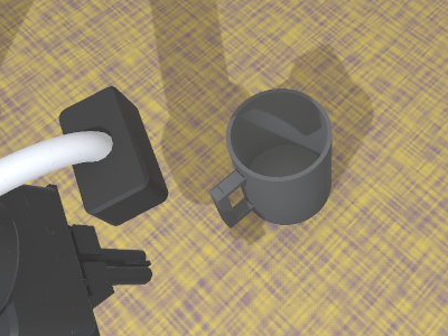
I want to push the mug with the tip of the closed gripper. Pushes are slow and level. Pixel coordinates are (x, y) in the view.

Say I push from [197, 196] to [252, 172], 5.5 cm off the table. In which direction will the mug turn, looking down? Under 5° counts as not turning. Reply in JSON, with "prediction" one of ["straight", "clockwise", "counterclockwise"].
{"prediction": "straight"}
